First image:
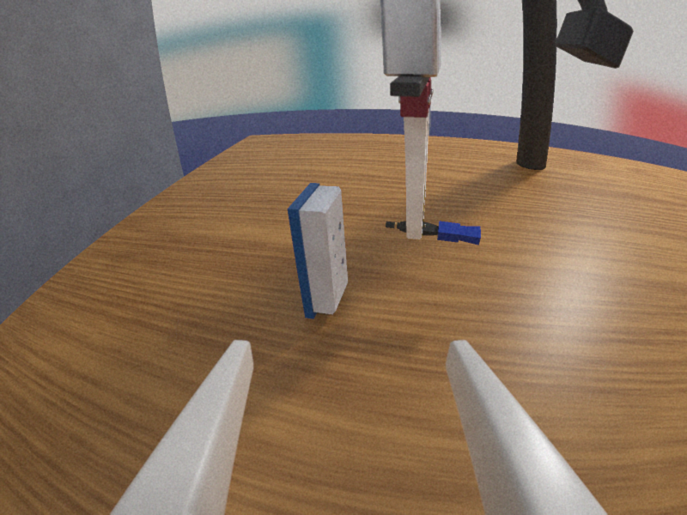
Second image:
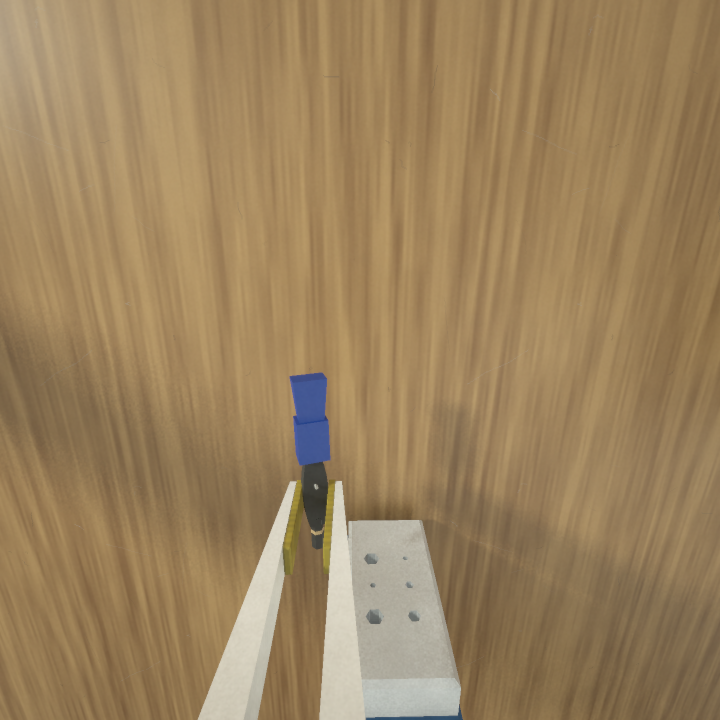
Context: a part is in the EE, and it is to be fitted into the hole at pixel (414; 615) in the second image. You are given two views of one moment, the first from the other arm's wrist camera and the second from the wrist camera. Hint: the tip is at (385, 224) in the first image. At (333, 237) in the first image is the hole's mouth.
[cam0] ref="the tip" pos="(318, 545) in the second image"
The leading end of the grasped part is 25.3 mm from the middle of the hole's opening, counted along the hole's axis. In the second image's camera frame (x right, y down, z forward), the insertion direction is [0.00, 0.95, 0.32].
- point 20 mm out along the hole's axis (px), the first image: (366, 240)
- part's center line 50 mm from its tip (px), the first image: (461, 233)
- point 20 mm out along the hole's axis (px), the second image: (416, 572)
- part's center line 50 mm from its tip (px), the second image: (310, 413)
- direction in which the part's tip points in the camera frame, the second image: [0.02, 0.96, 0.27]
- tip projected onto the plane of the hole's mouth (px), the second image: (320, 599)
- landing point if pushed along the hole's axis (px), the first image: (348, 221)
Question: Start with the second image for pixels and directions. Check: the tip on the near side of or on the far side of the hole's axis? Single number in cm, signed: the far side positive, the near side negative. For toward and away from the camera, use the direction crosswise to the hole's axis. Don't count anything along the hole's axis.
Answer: 0.57
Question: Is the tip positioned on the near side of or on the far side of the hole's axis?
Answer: far side
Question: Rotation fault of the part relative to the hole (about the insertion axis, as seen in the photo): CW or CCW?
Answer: CCW
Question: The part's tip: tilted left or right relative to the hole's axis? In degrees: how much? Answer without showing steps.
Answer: right, 1.4°
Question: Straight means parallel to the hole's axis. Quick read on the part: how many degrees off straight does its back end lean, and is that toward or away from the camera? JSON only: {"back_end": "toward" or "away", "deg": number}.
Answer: {"back_end": "away", "deg": 3.0}
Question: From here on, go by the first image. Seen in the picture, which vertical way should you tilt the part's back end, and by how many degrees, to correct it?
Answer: Up, 2.0°
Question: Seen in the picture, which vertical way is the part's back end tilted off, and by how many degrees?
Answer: Down, 2.0°
